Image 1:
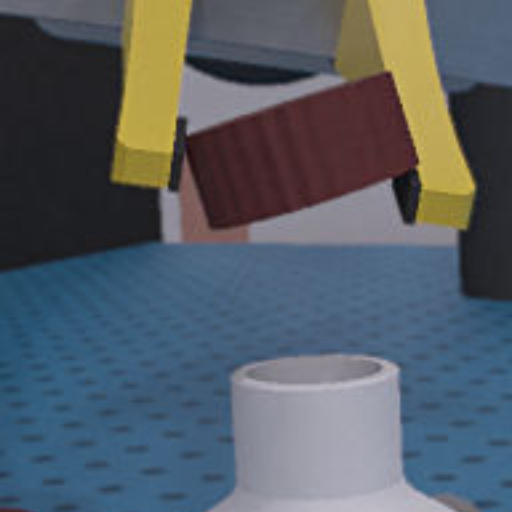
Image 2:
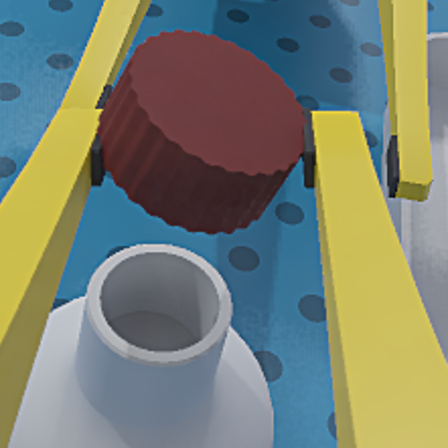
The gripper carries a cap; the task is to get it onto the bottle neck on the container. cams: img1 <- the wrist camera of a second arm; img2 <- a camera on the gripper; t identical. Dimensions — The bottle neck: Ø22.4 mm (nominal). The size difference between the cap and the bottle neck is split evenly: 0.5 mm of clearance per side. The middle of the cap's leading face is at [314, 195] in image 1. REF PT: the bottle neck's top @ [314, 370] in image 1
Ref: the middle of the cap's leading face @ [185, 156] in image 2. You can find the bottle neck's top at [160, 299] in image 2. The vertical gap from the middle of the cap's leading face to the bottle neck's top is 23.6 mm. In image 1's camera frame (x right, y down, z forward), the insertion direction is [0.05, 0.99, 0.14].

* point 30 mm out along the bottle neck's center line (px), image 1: [303, 143]

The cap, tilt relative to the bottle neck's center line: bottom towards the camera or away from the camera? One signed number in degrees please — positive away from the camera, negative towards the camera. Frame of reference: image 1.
1
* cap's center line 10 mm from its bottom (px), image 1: [290, 120]

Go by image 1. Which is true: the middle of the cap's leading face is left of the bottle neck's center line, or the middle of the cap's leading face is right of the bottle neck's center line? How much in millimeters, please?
right, 1.1 mm

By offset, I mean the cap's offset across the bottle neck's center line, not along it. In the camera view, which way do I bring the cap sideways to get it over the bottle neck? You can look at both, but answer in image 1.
To the left
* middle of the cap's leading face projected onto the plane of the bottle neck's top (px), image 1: [323, 378]
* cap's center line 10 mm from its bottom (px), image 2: [214, 108]
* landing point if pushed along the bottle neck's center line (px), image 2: [160, 267]

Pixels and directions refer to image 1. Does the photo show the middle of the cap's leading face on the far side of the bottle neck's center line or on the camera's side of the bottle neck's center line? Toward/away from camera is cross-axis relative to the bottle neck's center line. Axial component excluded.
camera's side

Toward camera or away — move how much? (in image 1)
5.9 mm away from the camera.

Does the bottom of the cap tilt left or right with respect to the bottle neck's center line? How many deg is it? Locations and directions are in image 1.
right, 15°

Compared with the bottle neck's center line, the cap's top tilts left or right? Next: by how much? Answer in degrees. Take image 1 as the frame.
left, 15°

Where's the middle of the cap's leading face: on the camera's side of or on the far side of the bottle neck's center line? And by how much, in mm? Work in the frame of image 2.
far side, 5.9 mm

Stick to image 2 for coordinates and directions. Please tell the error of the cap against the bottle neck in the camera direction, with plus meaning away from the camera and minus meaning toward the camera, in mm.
+5.9 mm
